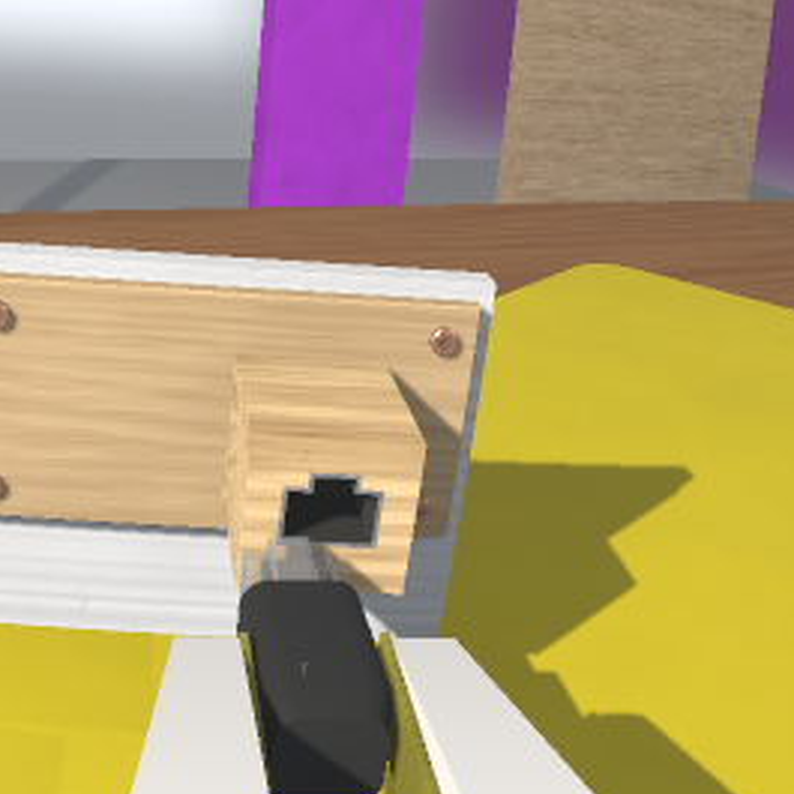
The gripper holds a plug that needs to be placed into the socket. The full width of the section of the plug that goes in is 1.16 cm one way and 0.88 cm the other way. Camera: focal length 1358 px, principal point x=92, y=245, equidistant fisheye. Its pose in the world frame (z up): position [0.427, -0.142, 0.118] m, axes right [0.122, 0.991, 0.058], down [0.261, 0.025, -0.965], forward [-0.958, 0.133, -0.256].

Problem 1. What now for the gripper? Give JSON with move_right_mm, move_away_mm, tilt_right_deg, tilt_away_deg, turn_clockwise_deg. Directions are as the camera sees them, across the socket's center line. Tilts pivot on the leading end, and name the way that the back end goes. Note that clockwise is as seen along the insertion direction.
{"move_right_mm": 7.7, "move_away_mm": -4.9, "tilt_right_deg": -1, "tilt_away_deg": 2, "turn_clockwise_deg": 2}

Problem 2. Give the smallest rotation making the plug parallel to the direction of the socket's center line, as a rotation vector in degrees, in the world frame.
[0, 3, 0]

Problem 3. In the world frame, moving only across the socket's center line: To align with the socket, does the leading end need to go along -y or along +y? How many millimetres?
6 mm +y

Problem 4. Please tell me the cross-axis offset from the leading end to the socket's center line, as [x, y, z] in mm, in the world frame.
[0.8, 5.5, 7.2]
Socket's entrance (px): x=330, y=518
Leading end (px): x=284, y=573
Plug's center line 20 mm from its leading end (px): x=302, y=646
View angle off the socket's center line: 28°
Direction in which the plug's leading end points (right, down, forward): [0.03, -0.21, 0.98]
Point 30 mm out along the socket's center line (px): x=365, y=634
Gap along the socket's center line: 3 mm
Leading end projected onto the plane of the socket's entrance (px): x=282, y=564
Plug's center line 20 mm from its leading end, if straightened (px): x=301, y=652
